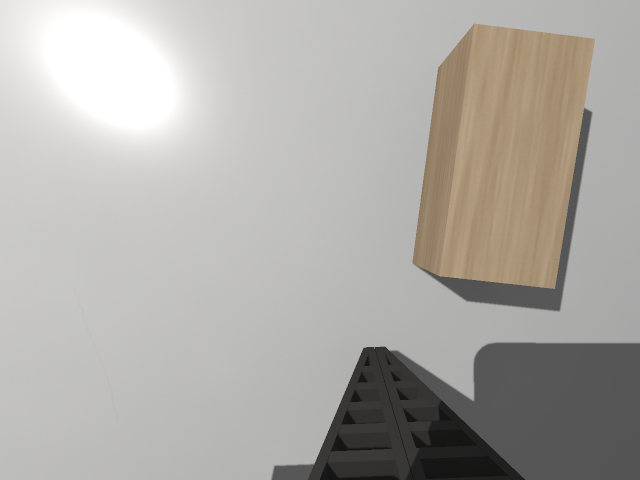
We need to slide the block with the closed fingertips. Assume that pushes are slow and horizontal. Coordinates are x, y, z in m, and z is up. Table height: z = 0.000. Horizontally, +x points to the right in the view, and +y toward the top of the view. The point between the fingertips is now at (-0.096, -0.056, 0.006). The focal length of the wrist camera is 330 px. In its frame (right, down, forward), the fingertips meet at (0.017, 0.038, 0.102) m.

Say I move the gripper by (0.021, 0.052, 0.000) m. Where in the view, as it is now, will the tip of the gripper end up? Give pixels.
(446, 194)

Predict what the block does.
It slides, and turns clockwise by about 10° (seen from above).

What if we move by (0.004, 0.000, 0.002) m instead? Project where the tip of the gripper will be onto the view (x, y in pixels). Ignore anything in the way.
(386, 366)

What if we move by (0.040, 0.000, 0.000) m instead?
(502, 363)
